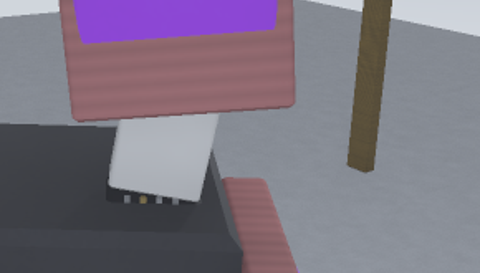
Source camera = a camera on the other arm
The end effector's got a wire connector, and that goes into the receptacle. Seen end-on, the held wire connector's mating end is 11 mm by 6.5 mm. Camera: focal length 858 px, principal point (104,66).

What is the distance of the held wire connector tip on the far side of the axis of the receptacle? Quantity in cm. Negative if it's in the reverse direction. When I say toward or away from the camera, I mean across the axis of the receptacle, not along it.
0.01
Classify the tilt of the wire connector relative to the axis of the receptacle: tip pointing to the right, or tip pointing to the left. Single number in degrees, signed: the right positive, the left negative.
-8
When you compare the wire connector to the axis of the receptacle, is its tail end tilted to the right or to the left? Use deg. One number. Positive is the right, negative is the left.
8
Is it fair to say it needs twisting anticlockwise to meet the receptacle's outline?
Yes
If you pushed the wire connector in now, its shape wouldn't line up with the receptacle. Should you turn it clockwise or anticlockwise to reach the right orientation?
Turn it anticlockwise.
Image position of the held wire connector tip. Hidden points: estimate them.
(153,183)
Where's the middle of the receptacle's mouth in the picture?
(152,190)
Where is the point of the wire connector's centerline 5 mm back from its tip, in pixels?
(161,146)
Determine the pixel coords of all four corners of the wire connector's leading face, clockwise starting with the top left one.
(110,163), (196,178), (199,204), (107,188)
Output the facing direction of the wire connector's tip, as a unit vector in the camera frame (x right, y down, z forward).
[-0.16, 0.92, 0.35]
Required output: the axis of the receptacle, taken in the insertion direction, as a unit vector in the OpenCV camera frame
[-0.03, 0.95, 0.32]
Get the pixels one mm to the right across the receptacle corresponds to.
8.2
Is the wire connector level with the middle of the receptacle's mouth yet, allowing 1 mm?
Yes
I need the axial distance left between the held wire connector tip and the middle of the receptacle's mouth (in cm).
0.09
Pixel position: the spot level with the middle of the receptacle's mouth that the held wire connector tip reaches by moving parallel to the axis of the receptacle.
(153,189)
